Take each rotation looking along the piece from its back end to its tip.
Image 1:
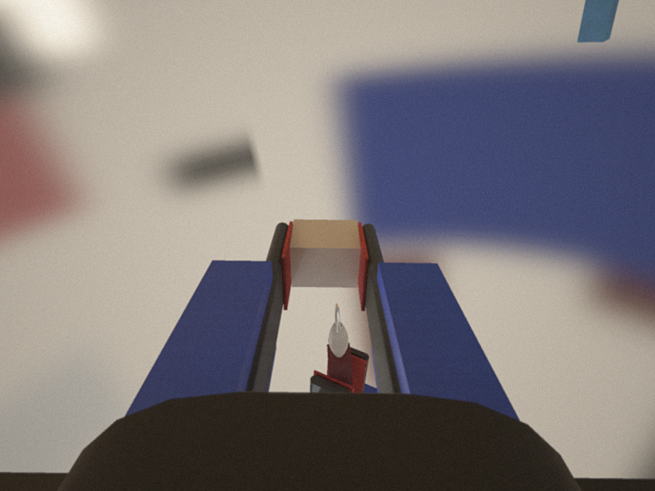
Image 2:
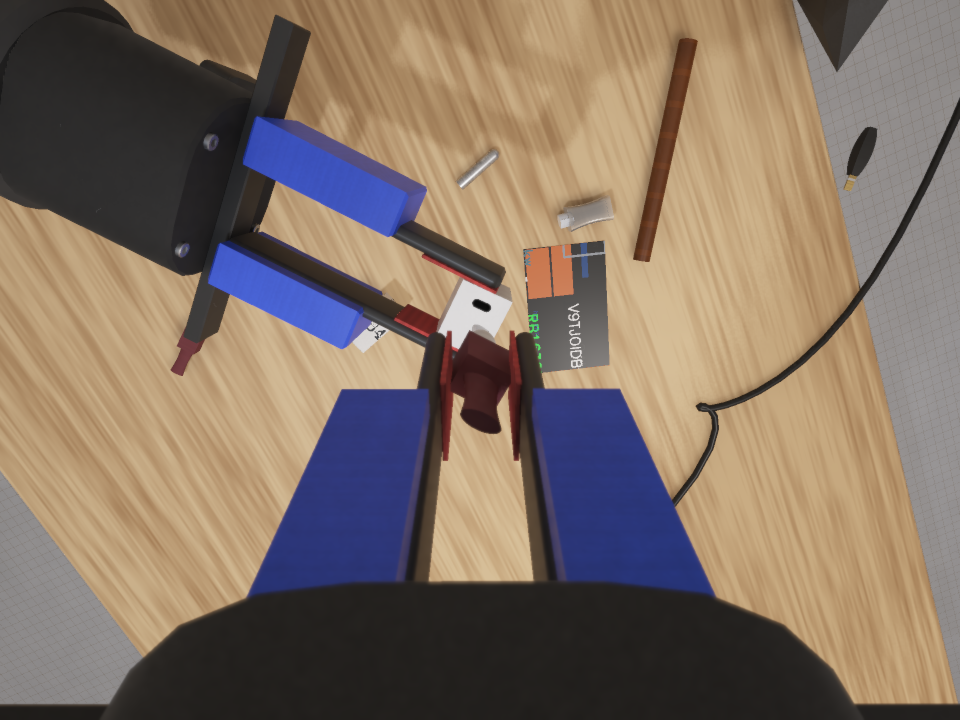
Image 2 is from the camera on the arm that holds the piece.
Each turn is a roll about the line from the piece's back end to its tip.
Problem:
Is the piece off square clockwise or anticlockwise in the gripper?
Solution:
Clockwise
